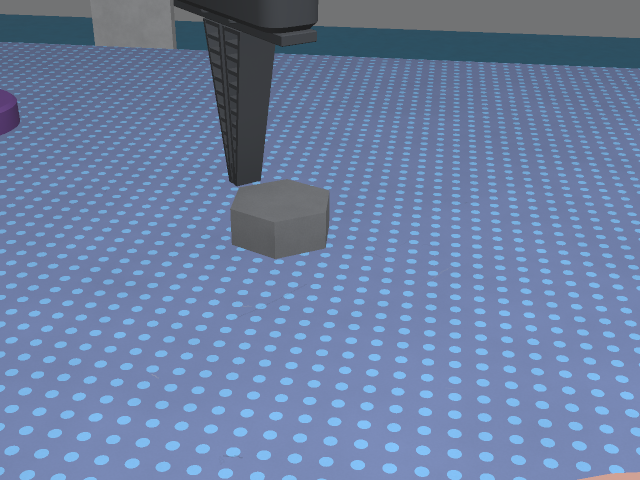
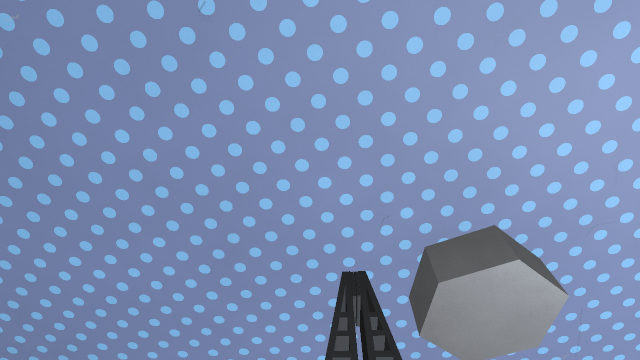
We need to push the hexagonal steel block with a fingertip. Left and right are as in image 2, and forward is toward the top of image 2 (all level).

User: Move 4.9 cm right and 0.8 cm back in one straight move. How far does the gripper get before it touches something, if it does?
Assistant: About 2.3 cm

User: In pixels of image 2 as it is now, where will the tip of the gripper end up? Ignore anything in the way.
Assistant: (461, 300)

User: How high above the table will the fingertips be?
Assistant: 1.3 cm
